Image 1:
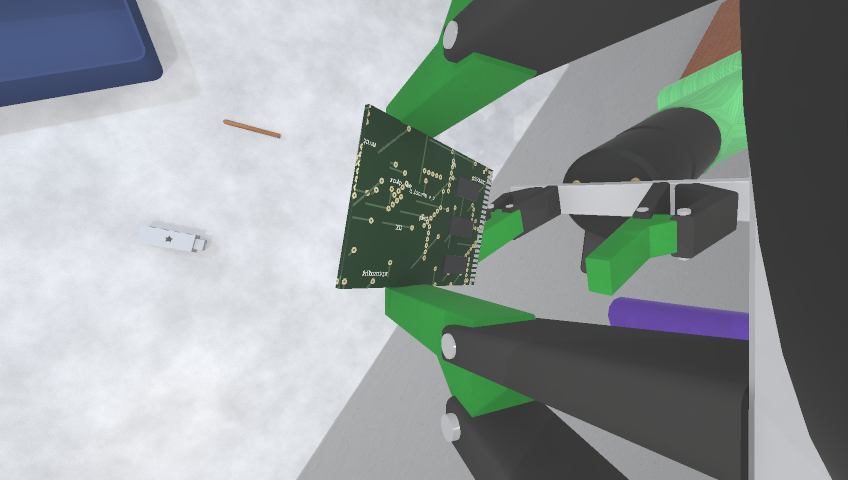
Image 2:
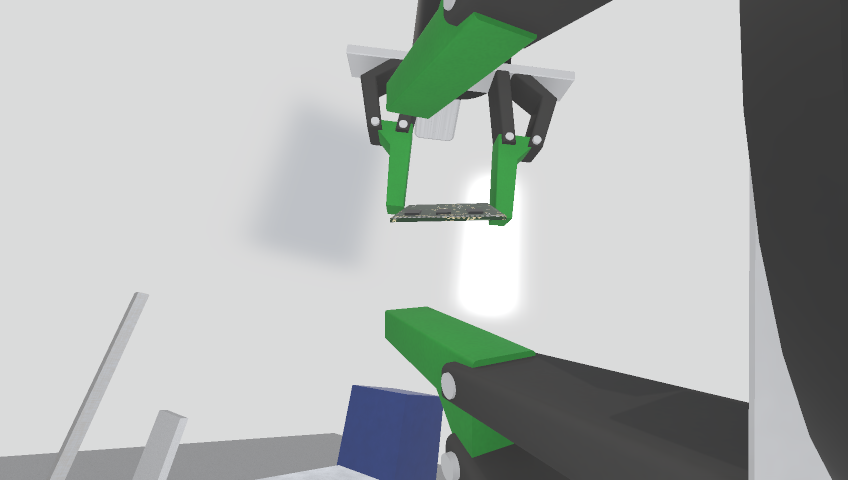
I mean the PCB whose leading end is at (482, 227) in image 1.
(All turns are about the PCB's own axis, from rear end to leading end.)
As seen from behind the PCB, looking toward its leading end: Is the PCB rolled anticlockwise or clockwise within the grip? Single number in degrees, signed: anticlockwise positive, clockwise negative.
-8

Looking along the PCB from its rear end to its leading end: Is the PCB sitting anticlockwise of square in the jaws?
No
